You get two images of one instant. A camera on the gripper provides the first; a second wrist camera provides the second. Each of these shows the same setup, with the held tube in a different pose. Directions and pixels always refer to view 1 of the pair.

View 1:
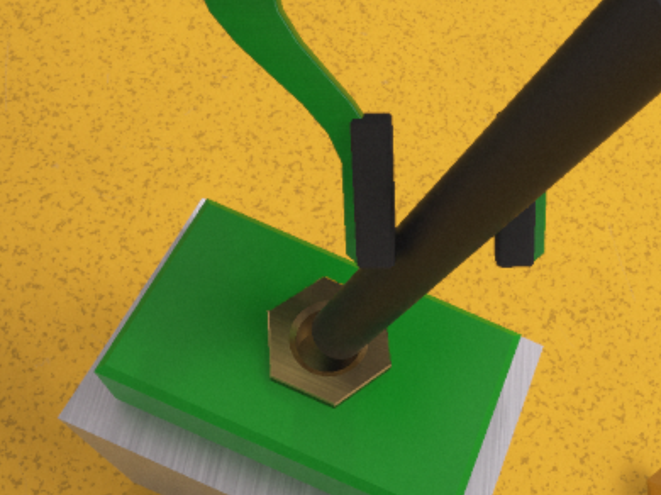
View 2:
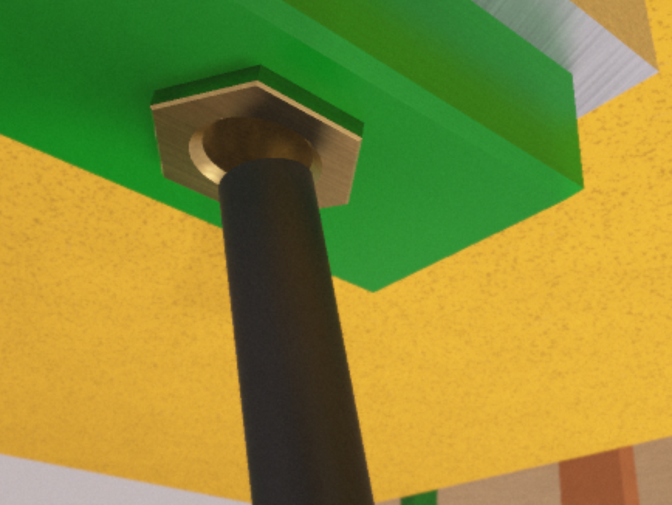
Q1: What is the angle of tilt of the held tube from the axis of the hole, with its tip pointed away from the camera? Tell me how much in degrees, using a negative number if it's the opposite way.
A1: -1.6

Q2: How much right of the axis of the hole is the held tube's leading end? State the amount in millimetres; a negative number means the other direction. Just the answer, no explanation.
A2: 2
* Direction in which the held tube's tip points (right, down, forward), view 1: [-0.44, 0.43, 0.79]

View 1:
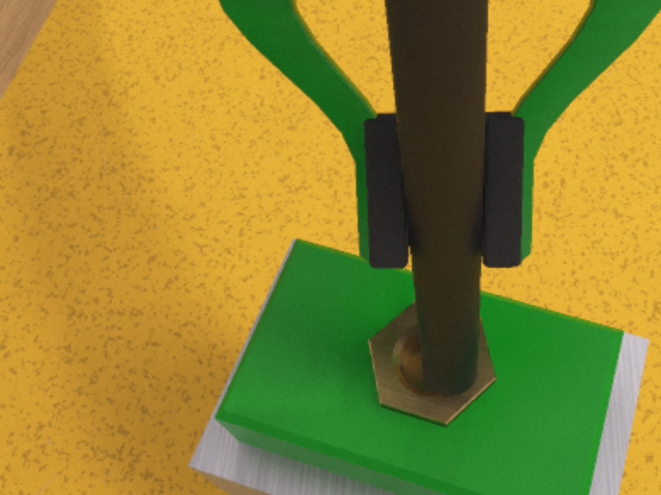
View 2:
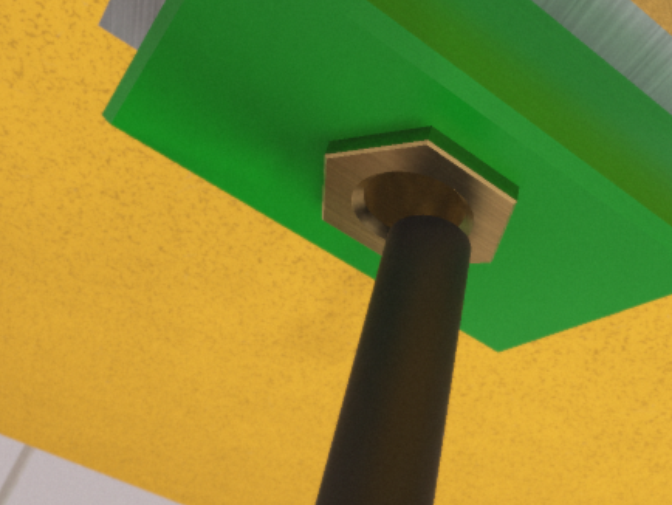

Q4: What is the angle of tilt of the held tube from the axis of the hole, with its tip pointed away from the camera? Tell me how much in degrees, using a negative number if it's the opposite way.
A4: -8.0

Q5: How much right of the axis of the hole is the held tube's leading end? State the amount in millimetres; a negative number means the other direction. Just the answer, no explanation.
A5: 4
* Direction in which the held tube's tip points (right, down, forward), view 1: [0.03, 0.60, 0.80]
